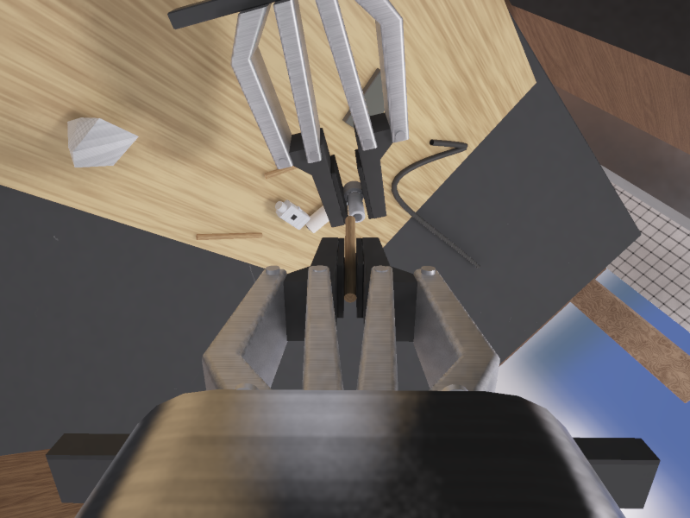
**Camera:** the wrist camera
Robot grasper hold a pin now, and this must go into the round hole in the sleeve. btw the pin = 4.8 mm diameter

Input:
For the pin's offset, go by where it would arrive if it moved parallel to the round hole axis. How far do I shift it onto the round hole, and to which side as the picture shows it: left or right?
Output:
3.6 mm to the right
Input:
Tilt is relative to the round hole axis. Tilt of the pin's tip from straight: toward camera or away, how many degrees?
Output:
Away, 12°
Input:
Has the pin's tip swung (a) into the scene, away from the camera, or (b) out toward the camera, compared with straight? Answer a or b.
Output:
a
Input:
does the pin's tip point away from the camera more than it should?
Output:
yes
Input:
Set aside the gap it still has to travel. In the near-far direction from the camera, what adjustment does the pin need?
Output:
Move it farther from the camera.
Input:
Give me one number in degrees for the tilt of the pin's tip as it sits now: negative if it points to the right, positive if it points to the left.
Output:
-4°
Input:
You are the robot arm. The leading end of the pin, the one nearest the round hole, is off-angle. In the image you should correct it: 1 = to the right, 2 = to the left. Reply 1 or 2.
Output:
2
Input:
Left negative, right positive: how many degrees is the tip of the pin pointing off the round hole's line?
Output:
4°
